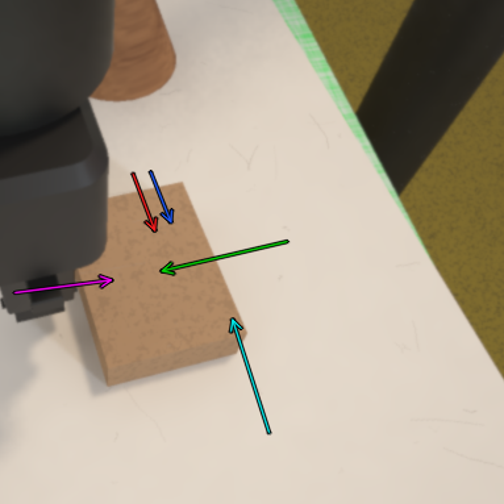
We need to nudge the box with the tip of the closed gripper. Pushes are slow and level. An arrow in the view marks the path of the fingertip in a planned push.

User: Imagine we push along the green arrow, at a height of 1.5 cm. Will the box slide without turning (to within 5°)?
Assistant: Yes.
